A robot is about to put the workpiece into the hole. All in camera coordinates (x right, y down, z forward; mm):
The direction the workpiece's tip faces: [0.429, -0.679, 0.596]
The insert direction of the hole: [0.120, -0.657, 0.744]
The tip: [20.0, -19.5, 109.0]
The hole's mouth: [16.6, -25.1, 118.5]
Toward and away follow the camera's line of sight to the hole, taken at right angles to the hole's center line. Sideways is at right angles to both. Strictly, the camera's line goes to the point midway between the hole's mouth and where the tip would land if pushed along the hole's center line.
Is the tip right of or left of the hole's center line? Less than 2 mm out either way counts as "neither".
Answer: right
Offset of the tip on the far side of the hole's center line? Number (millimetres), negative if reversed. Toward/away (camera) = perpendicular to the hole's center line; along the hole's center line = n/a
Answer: -2
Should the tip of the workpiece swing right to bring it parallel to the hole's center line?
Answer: no
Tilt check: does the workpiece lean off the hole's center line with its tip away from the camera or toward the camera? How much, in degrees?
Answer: toward, 5 degrees
